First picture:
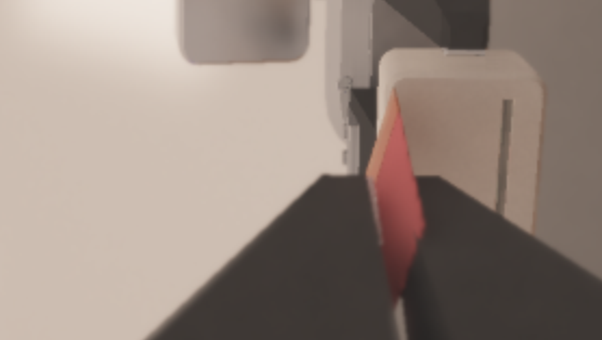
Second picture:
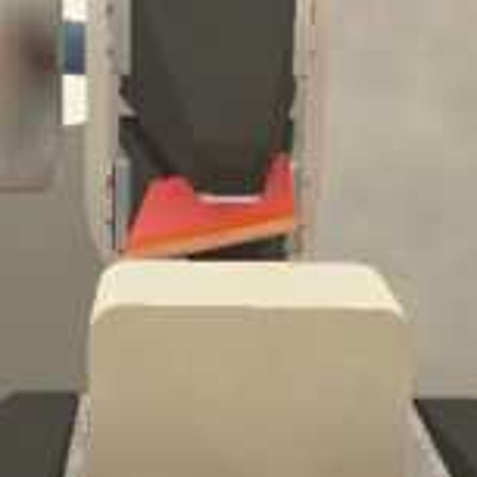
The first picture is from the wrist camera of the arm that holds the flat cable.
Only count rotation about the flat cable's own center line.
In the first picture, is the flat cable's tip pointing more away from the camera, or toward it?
away

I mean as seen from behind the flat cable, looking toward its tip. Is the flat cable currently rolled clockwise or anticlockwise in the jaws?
clockwise

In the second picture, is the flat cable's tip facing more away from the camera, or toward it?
toward

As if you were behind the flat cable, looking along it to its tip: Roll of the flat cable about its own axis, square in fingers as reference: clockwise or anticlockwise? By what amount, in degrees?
clockwise, 14.0 degrees
